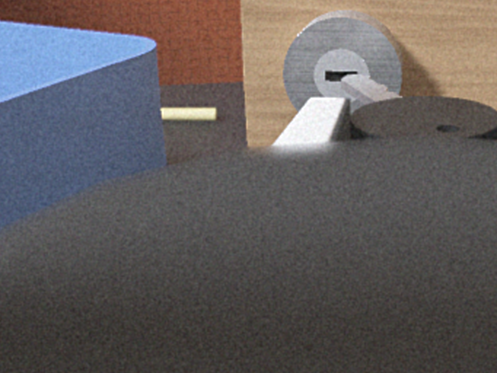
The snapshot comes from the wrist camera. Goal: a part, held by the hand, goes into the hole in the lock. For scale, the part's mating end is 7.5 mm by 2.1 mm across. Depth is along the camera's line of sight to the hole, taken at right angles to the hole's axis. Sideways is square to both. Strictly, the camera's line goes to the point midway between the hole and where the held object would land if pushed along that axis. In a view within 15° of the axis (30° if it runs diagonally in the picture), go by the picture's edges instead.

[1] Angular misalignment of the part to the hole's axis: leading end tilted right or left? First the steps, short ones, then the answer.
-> Leading end at (352, 79)
30 mm back along its center line: (408, 113)
If it were straight, that would be at (334, 122)
The difference has a component of 64.9 px right
At about 5.39 px/mm, that's 64.9 / 5.39 = 12.0 mm
Its back end leans asin(12.0 / 30) = 24° that way, so its leading end points left
So: left
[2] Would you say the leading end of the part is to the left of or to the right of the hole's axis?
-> right
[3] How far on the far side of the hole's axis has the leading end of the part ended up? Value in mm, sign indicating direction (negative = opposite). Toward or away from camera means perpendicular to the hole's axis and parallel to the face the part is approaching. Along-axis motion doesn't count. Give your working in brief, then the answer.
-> Leading end at (352, 79), hole at (341, 76)
Gap along the axis ≈ 9.3 mm
Pushed straight in, it lands at (356, 68)
Its miss has a component of 12.9 px to the near side
Scale that way ≈ 3.98 px/mm
Offset = 12.9 / 3.98 = 3.2 mm
So: -3.2
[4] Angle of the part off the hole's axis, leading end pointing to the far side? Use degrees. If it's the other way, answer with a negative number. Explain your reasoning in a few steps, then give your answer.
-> Leading end at (352, 79)
30 mm back along its center line: (408, 113)
If it were straight, that would be at (334, 122)
The difference has a component of 31.7 px to the near side
At about 5.1 px/mm, that's 31.7 / 5.1 = 6.2 mm
Its back end leans asin(6.2 / 30) = 12° that way, so its leading end points to the far side
So: 12
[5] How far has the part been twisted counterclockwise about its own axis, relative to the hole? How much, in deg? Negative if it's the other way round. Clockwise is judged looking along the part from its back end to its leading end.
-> 1
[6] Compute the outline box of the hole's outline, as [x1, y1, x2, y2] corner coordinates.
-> [325, 70, 358, 81]
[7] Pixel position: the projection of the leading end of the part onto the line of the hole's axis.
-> (336, 87)
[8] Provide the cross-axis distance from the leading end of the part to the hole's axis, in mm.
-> 4.1
